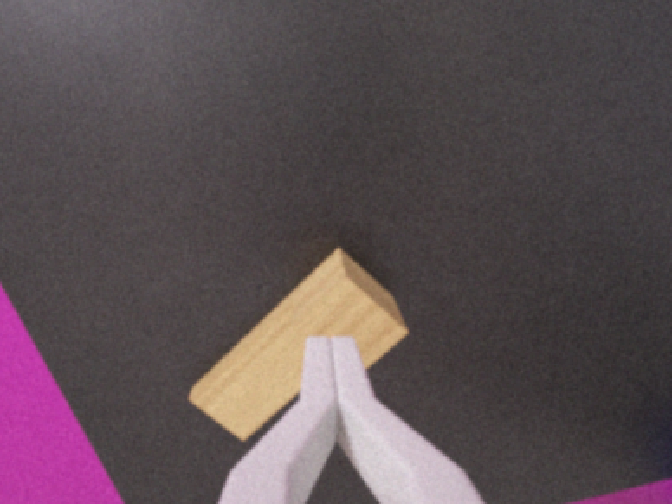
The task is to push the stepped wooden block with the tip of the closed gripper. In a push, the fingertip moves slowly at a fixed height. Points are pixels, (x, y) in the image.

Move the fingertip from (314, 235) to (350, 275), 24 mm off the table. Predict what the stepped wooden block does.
It slides, and turns clockwise by about 10° (seen from above).
